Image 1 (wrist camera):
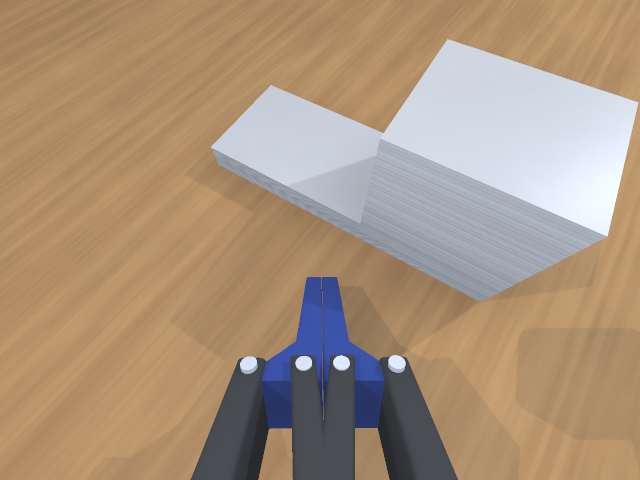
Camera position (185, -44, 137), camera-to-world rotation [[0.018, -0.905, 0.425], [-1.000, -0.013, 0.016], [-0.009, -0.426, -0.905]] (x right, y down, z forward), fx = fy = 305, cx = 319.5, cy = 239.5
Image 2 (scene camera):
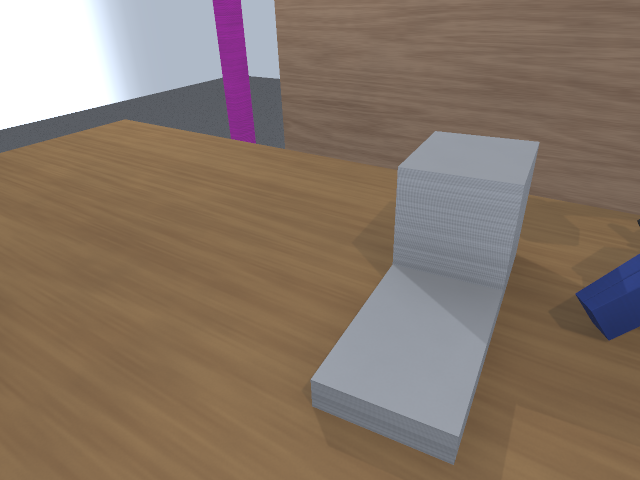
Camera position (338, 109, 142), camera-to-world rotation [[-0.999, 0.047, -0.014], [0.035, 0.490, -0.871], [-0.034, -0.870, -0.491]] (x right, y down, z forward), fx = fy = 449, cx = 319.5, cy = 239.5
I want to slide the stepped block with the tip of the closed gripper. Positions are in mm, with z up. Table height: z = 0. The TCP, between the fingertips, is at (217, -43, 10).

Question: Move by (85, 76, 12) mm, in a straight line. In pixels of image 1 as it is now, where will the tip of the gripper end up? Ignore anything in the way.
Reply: (174, 124)

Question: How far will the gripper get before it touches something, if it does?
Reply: All the way

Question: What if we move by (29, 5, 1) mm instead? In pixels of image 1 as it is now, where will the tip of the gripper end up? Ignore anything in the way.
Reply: (312, 236)

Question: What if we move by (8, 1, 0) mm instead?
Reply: (319, 279)
